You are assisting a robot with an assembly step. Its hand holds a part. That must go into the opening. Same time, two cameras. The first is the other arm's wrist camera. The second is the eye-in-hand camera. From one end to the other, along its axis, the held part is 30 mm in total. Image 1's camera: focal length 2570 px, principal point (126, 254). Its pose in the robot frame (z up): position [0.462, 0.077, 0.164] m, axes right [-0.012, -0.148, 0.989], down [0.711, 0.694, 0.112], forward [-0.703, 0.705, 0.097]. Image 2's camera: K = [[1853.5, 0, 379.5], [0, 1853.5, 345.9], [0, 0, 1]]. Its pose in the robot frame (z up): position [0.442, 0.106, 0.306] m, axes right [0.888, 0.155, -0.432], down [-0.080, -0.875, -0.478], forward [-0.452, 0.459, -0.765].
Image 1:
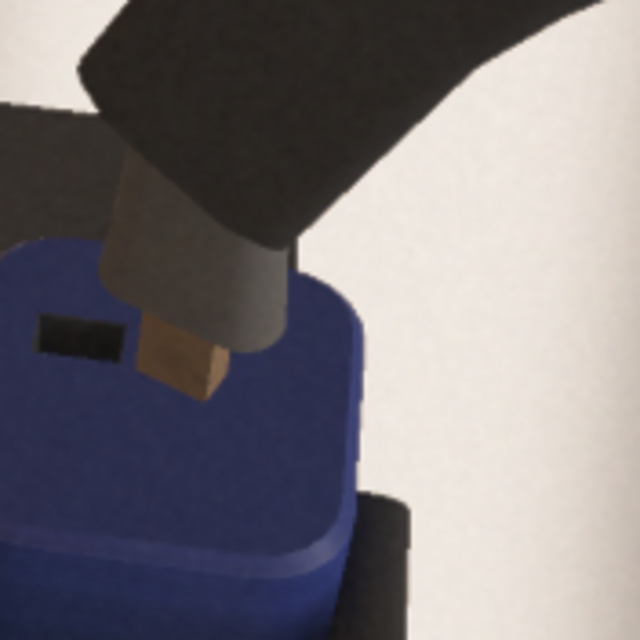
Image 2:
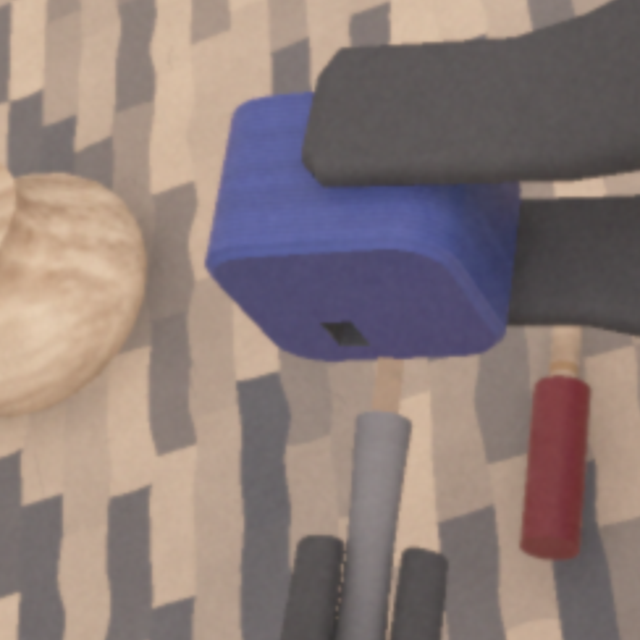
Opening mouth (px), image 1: (79, 337)
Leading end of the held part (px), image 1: (180, 373)
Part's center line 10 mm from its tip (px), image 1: (198, 246)
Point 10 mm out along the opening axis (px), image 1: (91, 214)
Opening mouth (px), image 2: (345, 334)
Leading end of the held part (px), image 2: (390, 367)
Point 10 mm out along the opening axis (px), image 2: (330, 433)
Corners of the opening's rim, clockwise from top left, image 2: (321, 323), (350, 322), (369, 344), (340, 346)
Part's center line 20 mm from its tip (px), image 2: (365, 586)
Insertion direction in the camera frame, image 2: [0.13, -0.90, 0.41]
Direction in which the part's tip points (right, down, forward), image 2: [0.10, -0.90, 0.42]
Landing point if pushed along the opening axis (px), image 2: (399, 302)
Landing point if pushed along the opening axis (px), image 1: (169, 450)

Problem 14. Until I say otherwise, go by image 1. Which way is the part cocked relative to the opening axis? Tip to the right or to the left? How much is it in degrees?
0 degrees

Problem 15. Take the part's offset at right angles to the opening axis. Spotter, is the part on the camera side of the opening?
Yes

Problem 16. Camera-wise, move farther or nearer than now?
Farther

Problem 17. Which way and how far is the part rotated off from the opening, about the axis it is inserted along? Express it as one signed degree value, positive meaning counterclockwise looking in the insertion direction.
-23°

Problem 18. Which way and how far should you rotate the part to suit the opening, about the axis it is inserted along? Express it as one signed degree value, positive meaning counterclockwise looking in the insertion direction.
+23°

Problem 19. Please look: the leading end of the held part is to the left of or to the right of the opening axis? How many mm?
Right, 5.8 mm
